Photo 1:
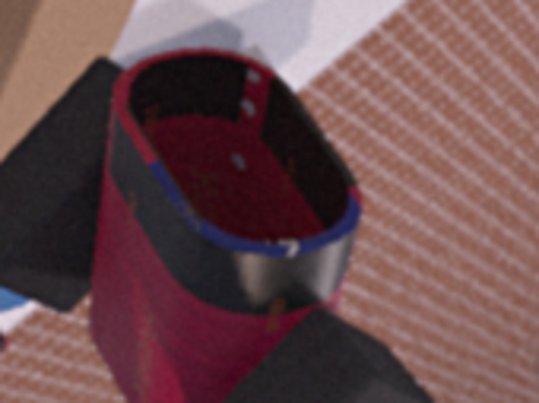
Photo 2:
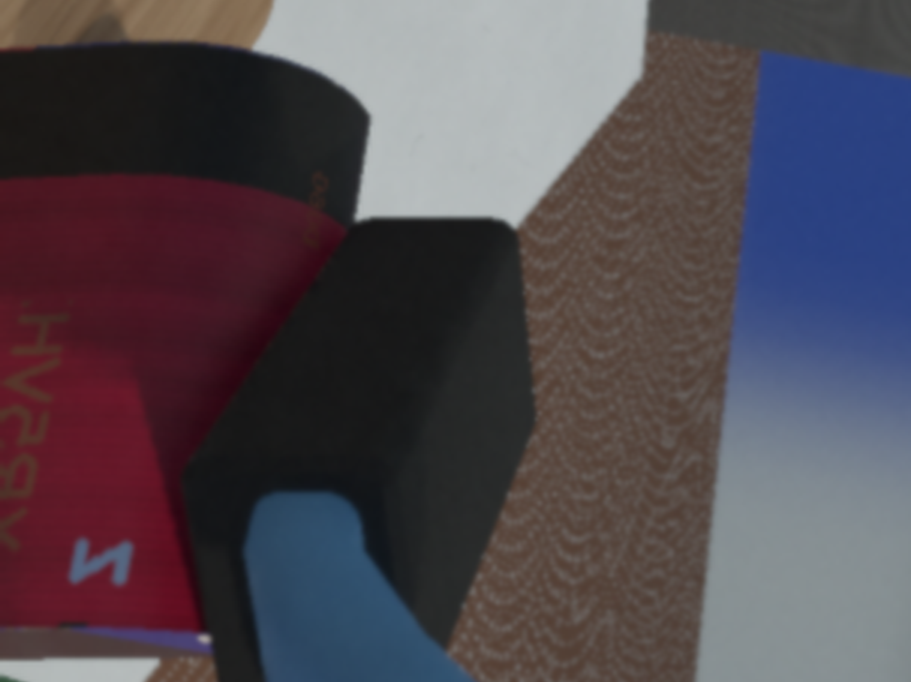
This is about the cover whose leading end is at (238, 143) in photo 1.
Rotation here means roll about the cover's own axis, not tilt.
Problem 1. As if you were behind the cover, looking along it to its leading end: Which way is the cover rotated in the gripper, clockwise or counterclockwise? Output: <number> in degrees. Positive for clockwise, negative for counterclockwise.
-7
